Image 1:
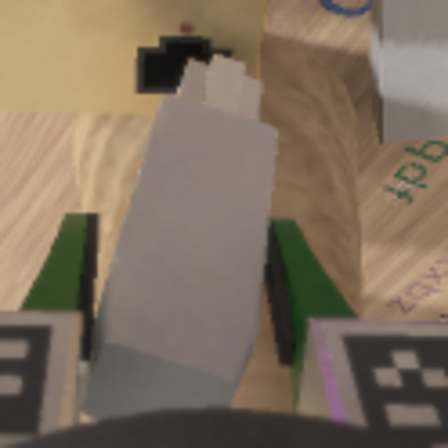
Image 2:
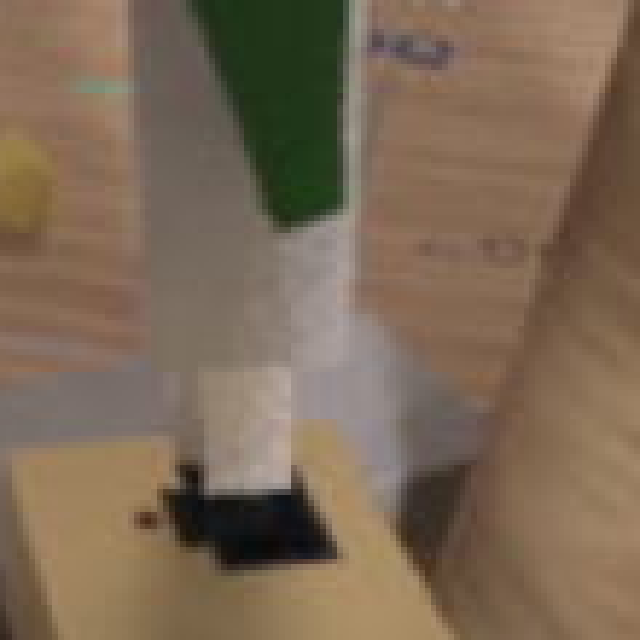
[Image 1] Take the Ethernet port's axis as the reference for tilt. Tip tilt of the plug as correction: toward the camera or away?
As correction, the tip should be tilted 8° toward the camera.
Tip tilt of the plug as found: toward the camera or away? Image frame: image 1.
As found, the tip is tilted 8° away from the camera.
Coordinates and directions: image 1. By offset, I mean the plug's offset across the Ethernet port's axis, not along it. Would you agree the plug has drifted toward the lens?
No
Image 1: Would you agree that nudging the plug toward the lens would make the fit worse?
No
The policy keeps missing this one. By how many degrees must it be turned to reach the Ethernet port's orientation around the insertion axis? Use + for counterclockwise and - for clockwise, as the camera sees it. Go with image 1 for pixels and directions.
11°
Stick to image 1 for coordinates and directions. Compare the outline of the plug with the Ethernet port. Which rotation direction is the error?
Clockwise
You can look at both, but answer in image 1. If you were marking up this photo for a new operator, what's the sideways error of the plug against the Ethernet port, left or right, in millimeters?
Right, 6 mm
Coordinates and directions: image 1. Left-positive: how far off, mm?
-6 mm
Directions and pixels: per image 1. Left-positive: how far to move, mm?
6 mm
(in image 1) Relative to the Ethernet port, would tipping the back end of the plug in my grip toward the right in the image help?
Yes
